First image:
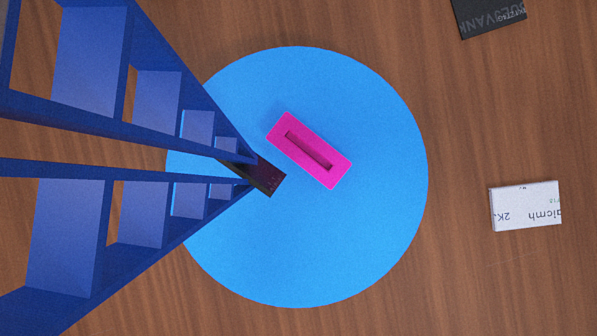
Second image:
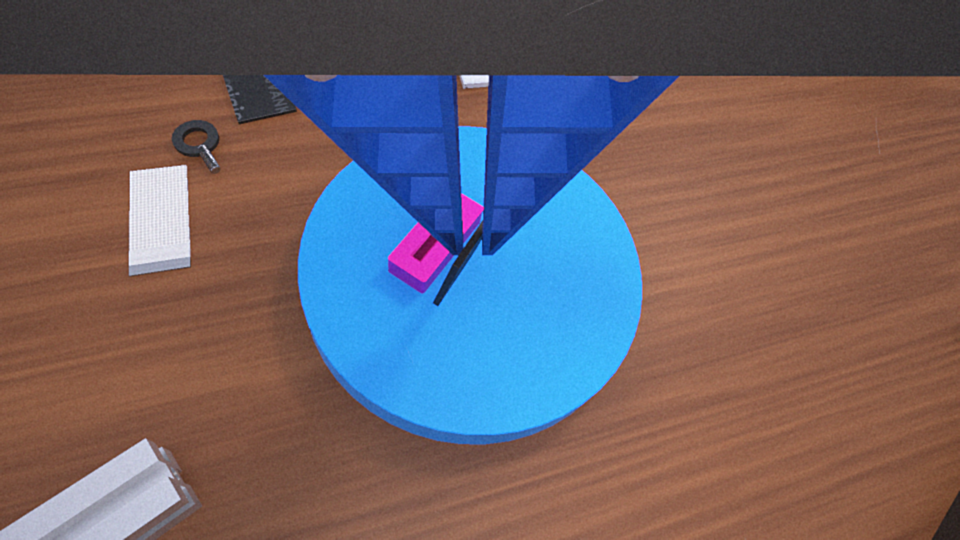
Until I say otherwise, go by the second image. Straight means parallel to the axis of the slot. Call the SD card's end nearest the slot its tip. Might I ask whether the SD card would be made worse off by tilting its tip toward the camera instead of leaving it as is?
No
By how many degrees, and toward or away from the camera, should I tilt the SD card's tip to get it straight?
4 degrees, toward the camera.
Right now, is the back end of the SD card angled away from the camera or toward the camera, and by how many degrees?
Toward the camera, 4 degrees
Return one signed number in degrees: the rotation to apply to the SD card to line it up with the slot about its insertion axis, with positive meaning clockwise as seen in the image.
3
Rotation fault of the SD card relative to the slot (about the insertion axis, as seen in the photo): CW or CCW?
CCW
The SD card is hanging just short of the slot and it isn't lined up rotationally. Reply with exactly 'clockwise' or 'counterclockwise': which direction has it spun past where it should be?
counterclockwise
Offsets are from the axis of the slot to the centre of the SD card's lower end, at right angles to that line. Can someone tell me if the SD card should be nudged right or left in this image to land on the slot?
It should be nudged left.
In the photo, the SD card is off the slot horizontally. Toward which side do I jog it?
The left side
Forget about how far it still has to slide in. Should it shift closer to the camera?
No
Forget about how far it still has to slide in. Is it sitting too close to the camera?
Yes
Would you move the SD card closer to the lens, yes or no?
No
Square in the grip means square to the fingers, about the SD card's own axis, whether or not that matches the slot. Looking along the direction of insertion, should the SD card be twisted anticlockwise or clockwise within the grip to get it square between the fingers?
anticlockwise
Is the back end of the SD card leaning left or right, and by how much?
Right, 7°
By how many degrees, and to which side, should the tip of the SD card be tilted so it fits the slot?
7° to the right
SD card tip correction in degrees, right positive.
7
